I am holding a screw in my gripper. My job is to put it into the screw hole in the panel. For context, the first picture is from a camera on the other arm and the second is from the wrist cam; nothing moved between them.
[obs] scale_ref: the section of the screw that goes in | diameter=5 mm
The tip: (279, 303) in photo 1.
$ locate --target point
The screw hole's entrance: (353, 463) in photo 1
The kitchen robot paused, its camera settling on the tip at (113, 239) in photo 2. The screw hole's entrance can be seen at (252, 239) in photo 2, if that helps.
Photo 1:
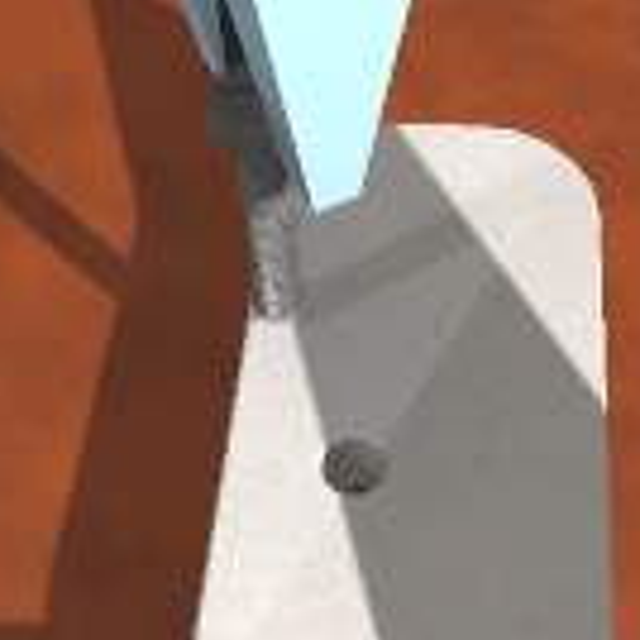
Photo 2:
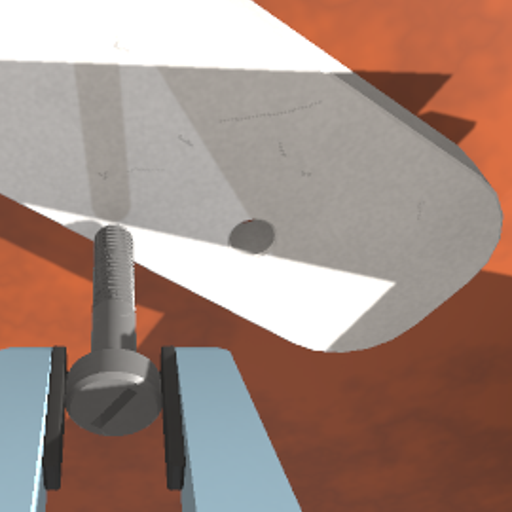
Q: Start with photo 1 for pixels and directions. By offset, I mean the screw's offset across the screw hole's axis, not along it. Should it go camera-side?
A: Yes.
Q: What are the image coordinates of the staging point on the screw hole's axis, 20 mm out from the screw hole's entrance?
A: (343, 316)
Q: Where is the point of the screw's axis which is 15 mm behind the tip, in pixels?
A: (269, 194)
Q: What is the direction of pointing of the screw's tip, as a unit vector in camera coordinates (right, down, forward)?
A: [0.07, 0.78, 0.62]
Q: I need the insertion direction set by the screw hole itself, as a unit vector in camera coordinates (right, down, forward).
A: [0.07, 0.78, 0.62]
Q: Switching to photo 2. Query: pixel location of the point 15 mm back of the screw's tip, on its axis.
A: (113, 320)
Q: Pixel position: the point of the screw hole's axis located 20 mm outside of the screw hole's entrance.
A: (279, 348)
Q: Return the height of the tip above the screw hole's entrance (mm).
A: 2.3
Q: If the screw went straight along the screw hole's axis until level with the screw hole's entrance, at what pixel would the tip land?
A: (113, 228)
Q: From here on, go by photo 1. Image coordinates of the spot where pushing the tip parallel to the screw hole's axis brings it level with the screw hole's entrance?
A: (281, 319)
